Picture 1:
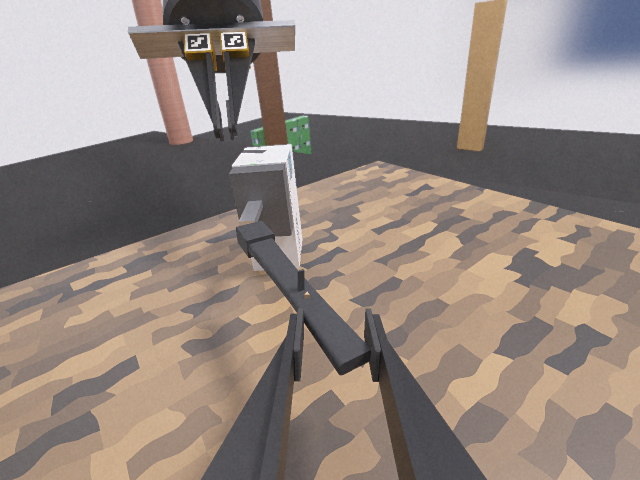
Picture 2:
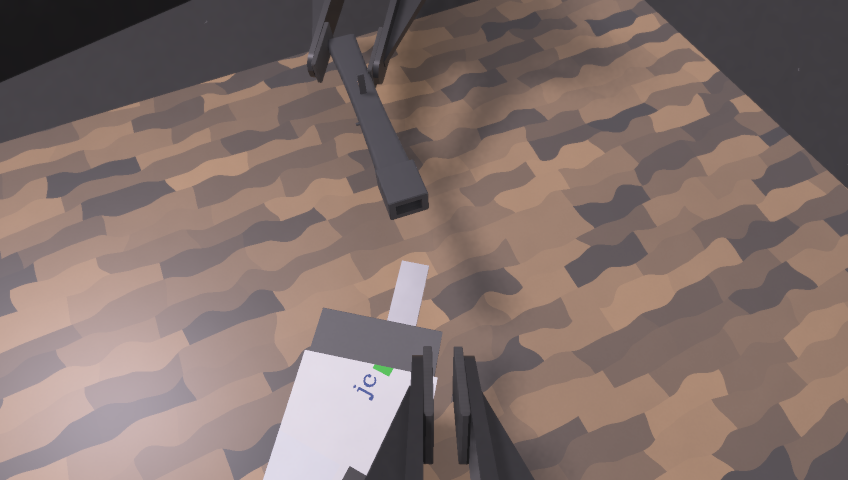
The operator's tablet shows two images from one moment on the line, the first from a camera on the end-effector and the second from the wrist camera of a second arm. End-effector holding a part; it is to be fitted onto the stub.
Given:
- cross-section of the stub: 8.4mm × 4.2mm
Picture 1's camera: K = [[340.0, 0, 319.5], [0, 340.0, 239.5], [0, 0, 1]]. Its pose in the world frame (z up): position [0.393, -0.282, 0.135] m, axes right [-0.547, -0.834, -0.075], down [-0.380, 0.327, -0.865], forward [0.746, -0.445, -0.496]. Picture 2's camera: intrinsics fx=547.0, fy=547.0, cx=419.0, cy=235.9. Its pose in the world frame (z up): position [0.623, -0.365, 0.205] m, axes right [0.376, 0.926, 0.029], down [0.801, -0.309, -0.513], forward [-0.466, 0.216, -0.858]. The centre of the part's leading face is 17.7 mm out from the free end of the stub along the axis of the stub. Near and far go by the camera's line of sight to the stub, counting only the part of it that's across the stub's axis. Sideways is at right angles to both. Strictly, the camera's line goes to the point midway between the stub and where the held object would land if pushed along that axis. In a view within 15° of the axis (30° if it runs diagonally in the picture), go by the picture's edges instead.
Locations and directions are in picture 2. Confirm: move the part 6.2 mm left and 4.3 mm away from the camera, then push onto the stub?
No. That move goes the wrong way. Swing the part's back end 30° right and 7° toward the camera, pivoting on its leading end. Twist it 4° counterclockwise, as seen from its back end. Move the part 6.2 mm right and 4.3 mm away from the camera. Then guide it straight on.
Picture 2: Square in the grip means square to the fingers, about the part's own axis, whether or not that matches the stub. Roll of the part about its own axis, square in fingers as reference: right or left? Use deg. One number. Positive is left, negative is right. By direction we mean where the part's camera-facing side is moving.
0
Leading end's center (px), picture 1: [249, 231]
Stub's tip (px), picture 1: [247, 224]
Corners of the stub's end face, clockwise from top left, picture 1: [238, 221], [254, 220], [255, 227], [239, 228]
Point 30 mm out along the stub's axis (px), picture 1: [234, 255]
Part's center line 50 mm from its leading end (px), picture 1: [297, 290]
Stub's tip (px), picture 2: [415, 266]
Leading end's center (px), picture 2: [409, 207]
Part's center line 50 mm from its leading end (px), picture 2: [366, 102]
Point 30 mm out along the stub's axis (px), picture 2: [433, 188]
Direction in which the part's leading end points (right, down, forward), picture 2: [0.32, 0.79, -0.53]
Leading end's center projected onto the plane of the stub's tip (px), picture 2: [397, 254]
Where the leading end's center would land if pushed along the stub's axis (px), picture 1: [256, 215]
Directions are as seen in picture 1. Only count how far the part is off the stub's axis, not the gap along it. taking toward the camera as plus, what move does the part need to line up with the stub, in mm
-7.1 mm
